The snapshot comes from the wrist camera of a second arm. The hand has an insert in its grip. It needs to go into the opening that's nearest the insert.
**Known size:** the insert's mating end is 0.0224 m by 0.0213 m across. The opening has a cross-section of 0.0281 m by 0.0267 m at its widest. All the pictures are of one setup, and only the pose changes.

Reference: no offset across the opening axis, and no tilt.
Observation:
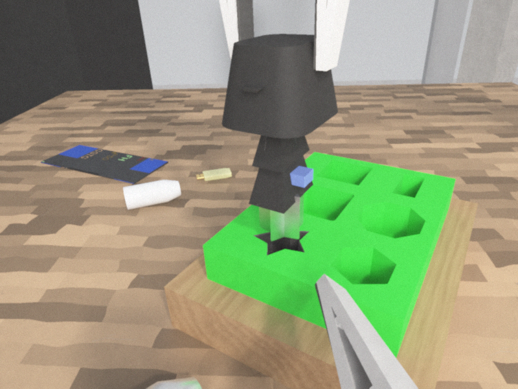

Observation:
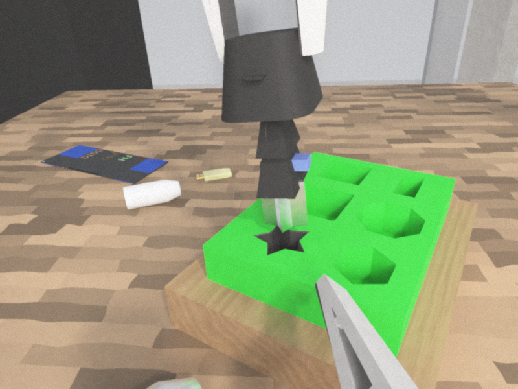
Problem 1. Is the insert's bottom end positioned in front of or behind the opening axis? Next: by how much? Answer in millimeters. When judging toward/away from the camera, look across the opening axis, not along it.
Behind, 4.7 mm
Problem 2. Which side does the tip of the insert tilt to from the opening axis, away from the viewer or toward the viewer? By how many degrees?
Toward, 4°
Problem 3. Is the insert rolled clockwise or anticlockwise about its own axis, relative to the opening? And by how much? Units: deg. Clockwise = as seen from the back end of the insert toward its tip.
Anticlockwise, 15°

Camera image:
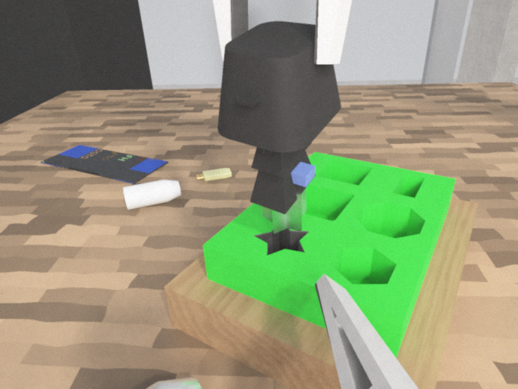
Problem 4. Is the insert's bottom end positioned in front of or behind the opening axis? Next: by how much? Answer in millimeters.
Behind, 2.4 mm
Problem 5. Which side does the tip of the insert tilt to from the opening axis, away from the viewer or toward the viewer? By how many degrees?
Away, 12°
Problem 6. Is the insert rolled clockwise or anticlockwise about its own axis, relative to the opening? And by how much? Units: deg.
Clockwise, 1°
